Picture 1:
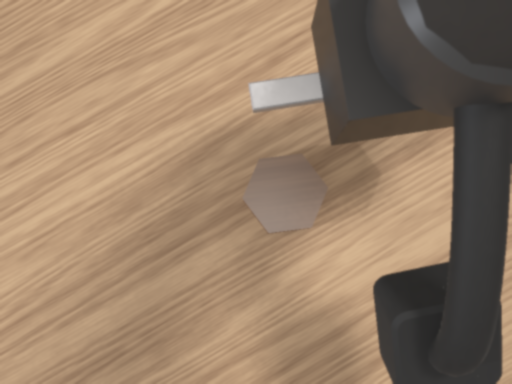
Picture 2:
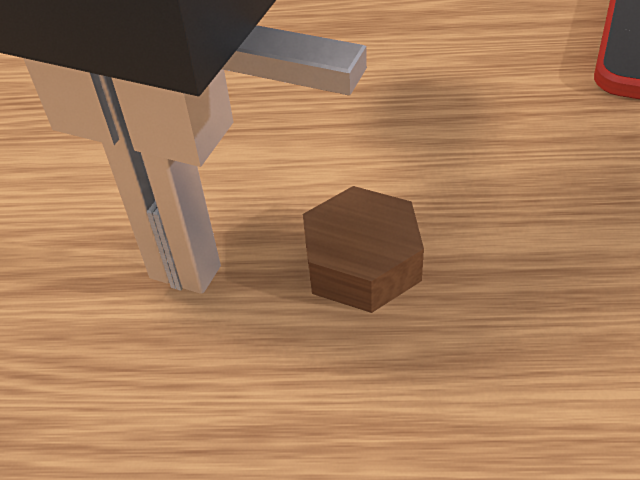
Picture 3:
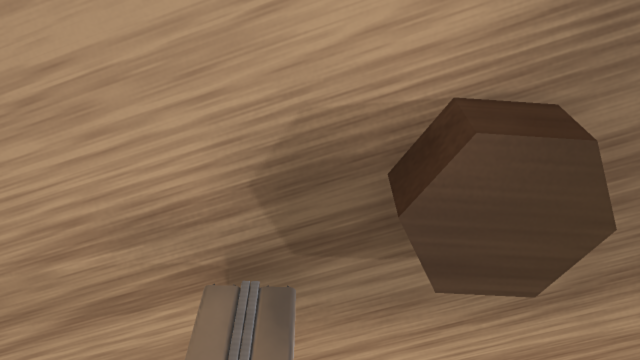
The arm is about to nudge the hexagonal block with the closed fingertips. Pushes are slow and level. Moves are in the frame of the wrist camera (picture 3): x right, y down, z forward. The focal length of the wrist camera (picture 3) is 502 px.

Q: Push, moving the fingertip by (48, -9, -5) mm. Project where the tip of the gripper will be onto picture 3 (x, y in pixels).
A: (496, 261)

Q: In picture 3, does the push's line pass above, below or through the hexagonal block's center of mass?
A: Below it

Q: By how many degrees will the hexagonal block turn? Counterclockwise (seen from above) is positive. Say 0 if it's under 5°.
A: 46

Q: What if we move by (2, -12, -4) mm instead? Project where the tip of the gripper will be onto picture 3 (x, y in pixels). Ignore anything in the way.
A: (260, 245)

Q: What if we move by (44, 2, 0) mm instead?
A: (467, 311)
